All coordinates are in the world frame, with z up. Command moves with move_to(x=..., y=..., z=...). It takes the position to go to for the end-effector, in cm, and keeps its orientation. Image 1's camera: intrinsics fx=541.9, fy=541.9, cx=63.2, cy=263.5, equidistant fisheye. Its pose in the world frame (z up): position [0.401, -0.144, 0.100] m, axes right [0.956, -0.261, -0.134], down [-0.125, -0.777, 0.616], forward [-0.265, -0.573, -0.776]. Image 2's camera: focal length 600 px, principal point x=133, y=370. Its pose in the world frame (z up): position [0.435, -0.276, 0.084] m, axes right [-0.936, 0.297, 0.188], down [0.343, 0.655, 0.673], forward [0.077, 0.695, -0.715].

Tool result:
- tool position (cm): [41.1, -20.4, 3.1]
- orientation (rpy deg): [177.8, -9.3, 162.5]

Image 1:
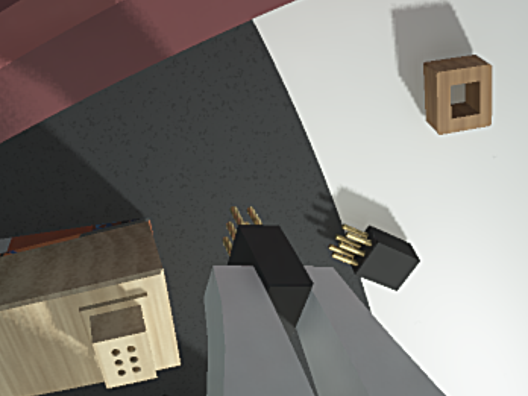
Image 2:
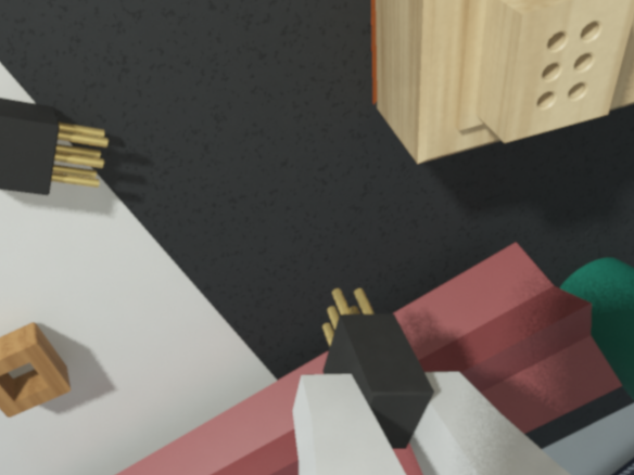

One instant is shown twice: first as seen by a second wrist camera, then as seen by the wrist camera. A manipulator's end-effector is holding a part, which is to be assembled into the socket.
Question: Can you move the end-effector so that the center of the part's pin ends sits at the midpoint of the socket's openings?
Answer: move_to(x=38.3, y=-23.4, z=3.5)
